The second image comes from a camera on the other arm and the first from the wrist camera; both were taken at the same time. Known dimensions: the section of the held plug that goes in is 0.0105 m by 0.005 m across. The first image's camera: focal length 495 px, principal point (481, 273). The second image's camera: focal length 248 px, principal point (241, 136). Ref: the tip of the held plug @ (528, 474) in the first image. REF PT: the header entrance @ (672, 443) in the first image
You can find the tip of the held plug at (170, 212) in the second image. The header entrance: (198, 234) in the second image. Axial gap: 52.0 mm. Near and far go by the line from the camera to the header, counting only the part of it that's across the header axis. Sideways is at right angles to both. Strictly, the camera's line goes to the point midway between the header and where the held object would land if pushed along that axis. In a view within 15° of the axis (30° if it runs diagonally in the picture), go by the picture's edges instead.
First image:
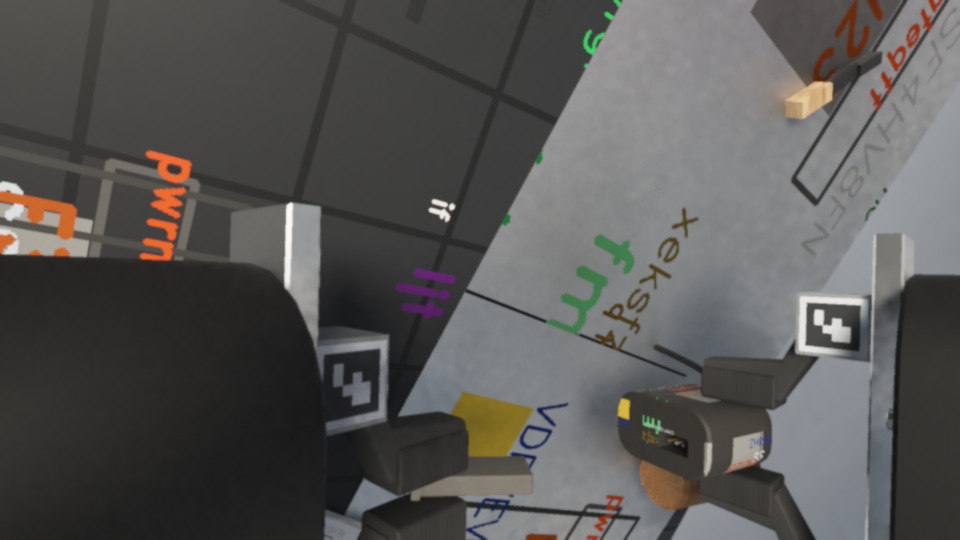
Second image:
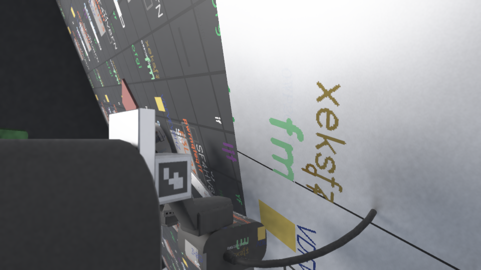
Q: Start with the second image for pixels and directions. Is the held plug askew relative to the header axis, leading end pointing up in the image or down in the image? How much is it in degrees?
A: Down, 15 degrees
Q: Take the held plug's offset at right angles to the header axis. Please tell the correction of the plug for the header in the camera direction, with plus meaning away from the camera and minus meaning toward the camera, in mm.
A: -2 mm
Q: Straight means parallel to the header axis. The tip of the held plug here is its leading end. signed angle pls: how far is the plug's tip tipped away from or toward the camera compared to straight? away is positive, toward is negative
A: -17°
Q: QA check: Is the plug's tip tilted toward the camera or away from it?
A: The tip is tilted 17° toward the camera.
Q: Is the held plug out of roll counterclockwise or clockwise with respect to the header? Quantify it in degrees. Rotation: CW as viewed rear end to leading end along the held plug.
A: Clockwise, 5 degrees
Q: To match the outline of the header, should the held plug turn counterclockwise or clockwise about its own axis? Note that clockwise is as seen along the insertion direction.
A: Counterclockwise
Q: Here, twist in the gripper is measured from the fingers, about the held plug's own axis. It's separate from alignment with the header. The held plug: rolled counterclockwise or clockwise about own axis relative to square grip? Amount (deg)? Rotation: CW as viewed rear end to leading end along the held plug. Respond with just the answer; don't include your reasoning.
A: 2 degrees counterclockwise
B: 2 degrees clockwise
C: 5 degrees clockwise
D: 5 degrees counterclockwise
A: C
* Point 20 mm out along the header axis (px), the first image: (624, 454)
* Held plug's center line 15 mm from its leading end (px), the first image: (469, 475)
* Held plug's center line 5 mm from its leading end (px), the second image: (170, 211)
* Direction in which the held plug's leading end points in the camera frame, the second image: [0.21, -0.01, -0.98]
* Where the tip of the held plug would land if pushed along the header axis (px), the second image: (201, 235)
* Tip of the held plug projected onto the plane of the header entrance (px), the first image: (667, 444)
